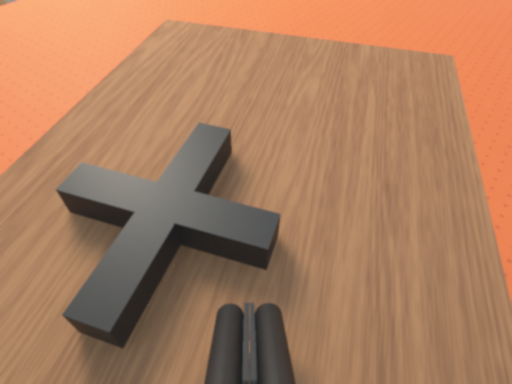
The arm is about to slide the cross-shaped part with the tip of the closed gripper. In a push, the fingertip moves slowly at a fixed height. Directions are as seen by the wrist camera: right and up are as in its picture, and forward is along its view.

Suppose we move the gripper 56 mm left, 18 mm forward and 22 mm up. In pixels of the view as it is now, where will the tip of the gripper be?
(114, 248)

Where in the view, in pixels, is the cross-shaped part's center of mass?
(168, 213)

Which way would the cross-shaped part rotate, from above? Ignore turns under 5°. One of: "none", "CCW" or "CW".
CW
